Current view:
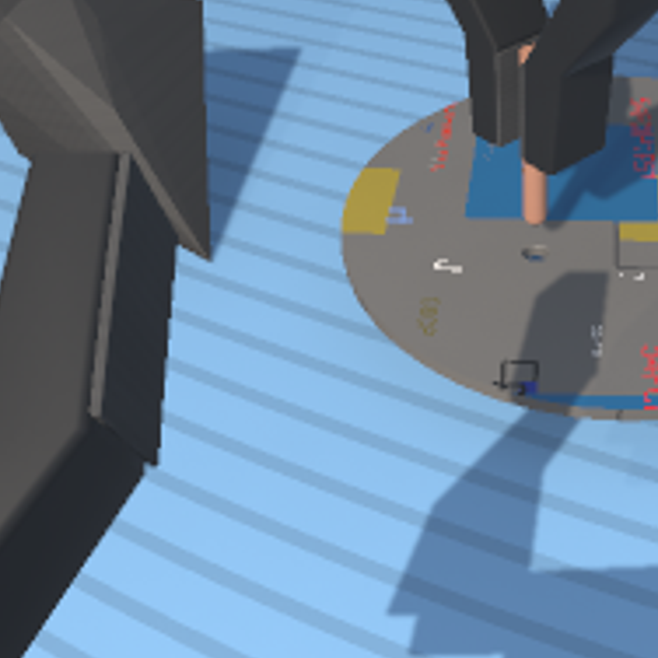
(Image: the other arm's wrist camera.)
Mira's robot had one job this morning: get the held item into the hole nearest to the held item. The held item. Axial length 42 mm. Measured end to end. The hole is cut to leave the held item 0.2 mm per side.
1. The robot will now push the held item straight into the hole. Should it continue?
No. Tilt the held item's top 4° away from the camera, pivoting on its bottom. Then slide it straight in.
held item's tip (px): (535, 222)
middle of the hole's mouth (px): (535, 252)
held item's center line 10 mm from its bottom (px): (535, 185)
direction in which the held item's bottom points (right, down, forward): [0.04, 0.82, 0.57]
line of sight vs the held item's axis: 50°
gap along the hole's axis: 8 mm
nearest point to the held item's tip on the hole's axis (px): (535, 222)
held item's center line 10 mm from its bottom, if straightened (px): (535, 183)
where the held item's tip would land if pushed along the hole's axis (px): (535, 252)
